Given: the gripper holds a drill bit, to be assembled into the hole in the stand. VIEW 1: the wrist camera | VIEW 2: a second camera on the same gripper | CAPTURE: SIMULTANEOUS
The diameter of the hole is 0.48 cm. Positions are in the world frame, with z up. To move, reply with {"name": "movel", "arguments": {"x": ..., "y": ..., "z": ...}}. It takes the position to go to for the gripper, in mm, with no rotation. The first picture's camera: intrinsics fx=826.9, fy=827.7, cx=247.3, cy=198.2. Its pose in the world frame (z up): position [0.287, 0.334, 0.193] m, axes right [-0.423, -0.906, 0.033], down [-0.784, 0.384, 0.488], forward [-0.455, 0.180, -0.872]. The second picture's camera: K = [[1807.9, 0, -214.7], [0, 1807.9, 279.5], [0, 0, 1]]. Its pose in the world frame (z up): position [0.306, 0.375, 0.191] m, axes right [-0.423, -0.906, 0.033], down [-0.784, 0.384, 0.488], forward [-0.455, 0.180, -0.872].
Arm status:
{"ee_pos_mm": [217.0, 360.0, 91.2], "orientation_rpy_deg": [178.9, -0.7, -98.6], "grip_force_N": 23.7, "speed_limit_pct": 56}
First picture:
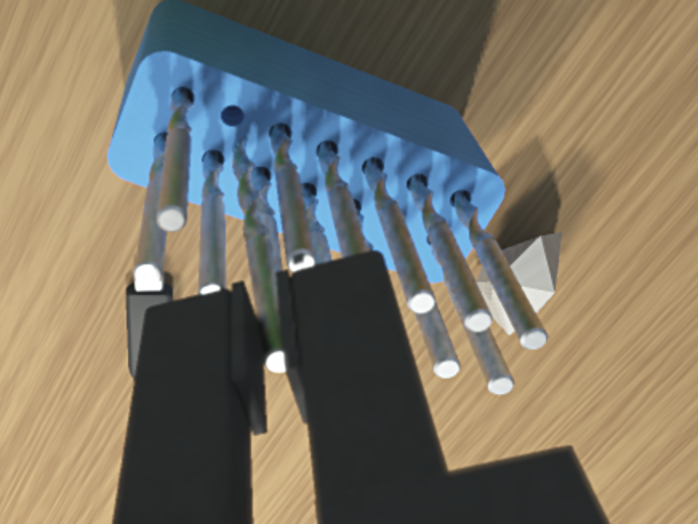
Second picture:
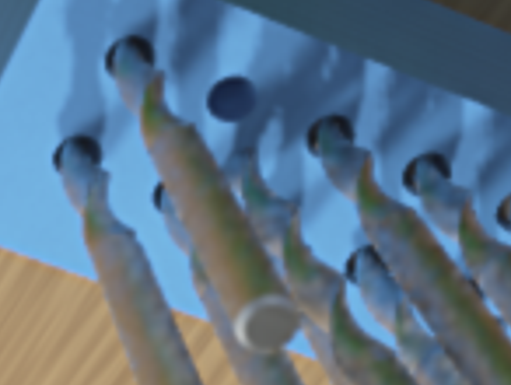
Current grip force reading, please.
23.7 N

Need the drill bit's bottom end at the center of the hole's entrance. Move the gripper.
{"name": "movel", "arguments": {"x": 223.5, "y": 358.6, "z": 91.0}}
